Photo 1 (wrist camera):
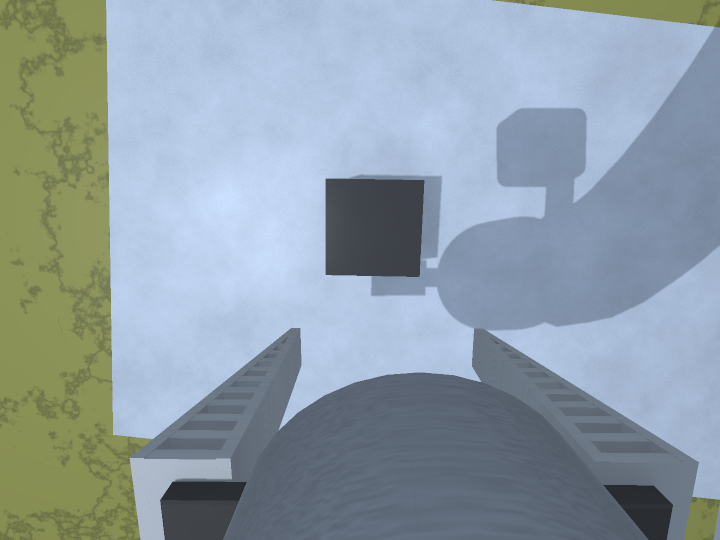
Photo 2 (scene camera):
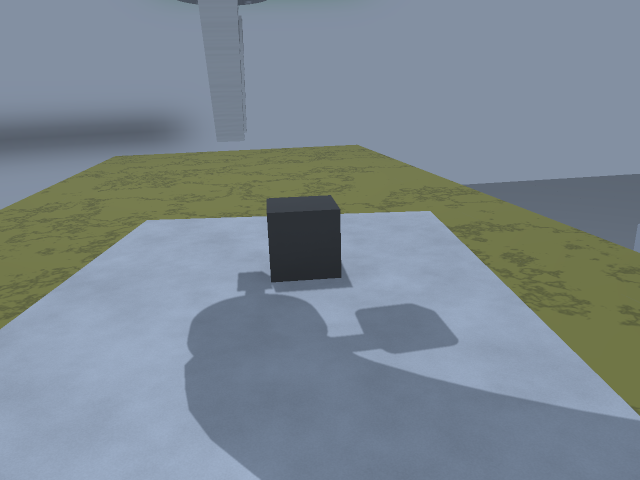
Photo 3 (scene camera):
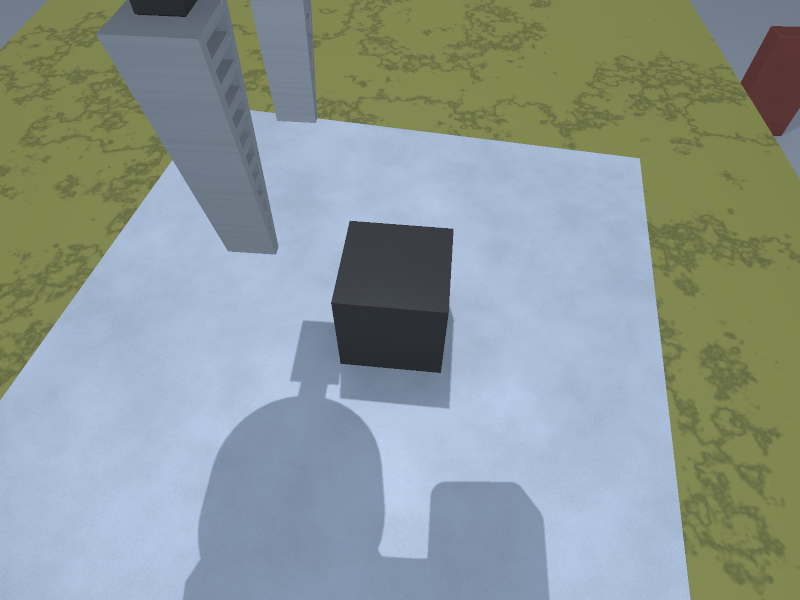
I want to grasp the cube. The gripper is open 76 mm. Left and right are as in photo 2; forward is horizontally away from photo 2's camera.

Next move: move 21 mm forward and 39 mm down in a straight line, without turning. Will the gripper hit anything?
No.
